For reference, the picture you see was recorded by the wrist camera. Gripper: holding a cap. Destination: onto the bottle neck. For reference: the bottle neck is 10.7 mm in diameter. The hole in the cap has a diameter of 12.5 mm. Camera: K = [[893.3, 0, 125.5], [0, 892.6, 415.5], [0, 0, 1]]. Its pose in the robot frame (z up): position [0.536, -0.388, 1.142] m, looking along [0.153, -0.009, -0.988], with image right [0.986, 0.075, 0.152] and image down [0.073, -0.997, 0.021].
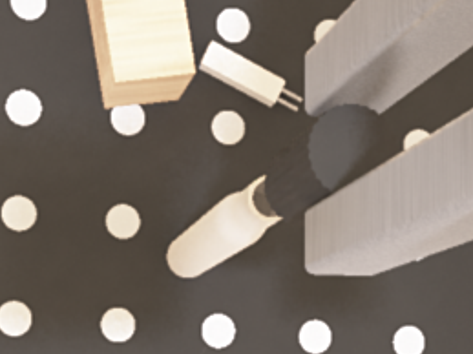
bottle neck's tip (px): (270, 198)
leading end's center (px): (303, 185)
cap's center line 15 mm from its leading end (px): (333, 165)
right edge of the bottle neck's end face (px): (292, 199)
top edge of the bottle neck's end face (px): (270, 175)
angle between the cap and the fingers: 0°
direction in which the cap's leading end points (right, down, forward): [-0.17, 0.00, 0.98]
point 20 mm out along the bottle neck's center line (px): (300, 177)
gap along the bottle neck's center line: 27.7 mm
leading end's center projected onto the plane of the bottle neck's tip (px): (262, 213)
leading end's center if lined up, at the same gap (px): (313, 168)
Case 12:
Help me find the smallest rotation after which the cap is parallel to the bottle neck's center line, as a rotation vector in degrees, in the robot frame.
[1, -1, 0]
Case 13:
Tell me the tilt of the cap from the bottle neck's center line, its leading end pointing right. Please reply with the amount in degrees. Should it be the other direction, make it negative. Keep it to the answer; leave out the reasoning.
-1
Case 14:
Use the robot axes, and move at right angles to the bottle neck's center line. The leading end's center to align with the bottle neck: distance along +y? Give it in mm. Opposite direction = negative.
+3.7
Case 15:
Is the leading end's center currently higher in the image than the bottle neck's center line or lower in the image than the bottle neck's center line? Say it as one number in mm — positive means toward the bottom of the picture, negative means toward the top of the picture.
+3.6
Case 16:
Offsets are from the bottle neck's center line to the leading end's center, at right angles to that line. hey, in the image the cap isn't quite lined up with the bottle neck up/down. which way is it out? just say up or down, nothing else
down
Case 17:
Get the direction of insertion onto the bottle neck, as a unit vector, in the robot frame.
[0.00, 0.00, -1.00]
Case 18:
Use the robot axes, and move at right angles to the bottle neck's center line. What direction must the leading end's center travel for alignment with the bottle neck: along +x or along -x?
+x
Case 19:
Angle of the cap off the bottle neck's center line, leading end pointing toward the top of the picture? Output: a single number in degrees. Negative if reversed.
-1
